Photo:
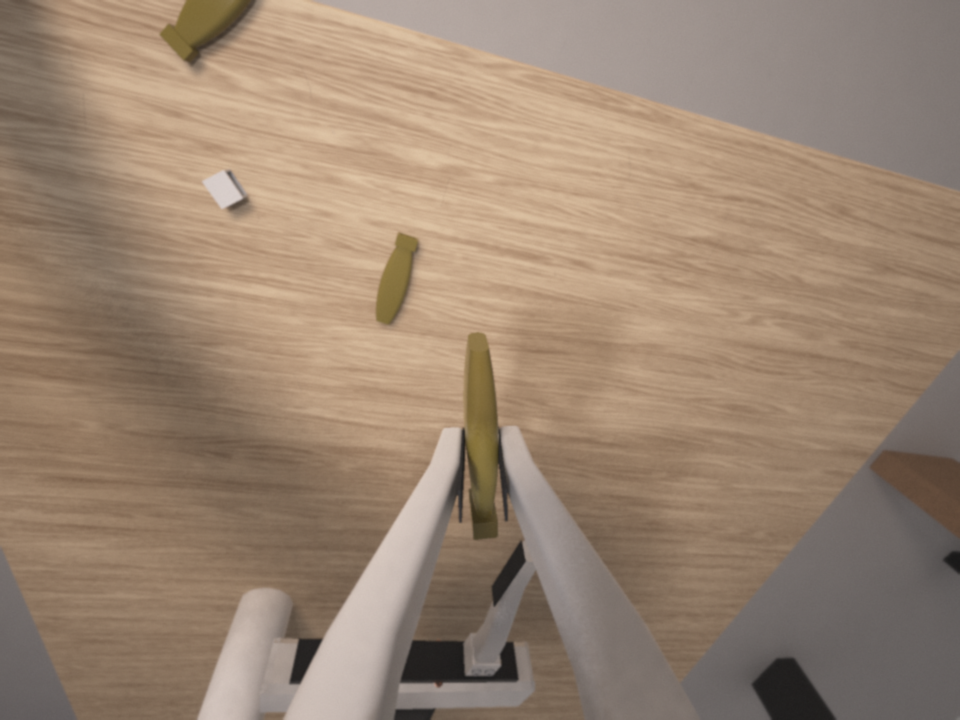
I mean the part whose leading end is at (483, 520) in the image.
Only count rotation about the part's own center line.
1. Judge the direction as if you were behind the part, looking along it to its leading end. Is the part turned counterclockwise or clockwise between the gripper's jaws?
counterclockwise

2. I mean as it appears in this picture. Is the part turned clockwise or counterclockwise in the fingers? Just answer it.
counterclockwise
